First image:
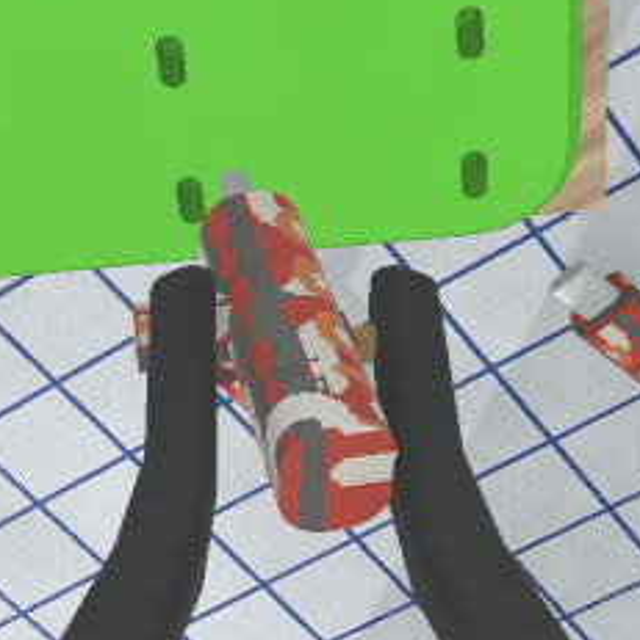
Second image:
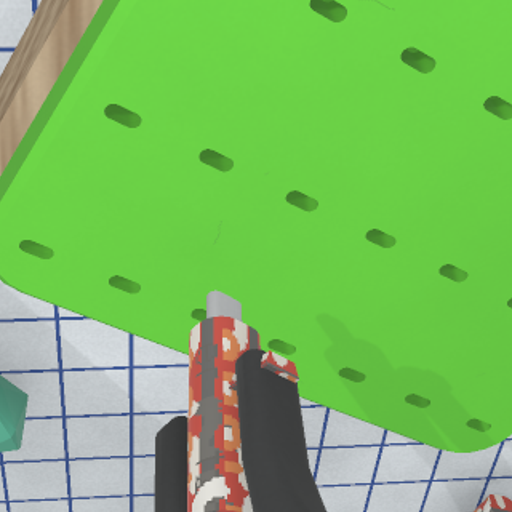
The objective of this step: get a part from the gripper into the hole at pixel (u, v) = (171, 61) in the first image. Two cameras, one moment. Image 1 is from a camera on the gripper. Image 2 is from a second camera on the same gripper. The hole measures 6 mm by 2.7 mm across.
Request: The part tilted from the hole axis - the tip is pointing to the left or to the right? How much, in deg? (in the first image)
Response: 11 degrees left
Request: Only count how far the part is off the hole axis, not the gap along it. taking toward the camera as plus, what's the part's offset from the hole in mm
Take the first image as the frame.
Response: +2.3 mm
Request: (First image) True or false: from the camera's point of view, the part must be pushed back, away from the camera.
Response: True
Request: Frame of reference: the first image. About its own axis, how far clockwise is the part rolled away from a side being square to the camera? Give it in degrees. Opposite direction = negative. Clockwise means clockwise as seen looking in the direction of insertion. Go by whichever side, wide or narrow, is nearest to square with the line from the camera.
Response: 17
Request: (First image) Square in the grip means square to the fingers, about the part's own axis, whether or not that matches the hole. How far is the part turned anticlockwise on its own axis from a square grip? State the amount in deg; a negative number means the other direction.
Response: 0
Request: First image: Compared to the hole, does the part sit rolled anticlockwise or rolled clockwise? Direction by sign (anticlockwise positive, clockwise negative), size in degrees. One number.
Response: -6
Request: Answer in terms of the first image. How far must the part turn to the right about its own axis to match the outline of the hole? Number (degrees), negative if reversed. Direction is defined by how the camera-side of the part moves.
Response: -6
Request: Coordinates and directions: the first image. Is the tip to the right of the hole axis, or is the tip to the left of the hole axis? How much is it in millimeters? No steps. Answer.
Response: 5.7 mm right
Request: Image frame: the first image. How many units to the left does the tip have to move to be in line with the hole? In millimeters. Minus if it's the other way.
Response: 5.7
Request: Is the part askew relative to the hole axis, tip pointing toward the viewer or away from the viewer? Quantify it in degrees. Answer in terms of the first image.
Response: 1 degree away
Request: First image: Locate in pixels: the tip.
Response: [233, 196]
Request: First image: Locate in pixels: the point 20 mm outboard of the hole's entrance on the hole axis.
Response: [167, 177]
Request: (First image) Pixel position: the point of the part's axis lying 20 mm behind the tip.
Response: [287, 343]
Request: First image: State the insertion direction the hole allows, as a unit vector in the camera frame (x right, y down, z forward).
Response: [0.00, -0.53, 0.85]
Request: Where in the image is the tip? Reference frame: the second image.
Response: [224, 300]
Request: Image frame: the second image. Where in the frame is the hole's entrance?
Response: [216, 160]
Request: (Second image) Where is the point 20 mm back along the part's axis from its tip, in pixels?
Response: [226, 422]
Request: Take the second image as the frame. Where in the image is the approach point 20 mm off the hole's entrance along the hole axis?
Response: [232, 240]
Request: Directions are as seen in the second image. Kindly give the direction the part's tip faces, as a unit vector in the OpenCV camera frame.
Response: [0.02, -0.77, 0.63]
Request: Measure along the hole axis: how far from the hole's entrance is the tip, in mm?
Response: 26.1 mm
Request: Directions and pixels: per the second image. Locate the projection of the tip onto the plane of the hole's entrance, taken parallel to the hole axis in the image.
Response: [205, 191]
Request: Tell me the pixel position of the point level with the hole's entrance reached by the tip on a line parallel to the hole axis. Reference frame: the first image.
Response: [229, 41]
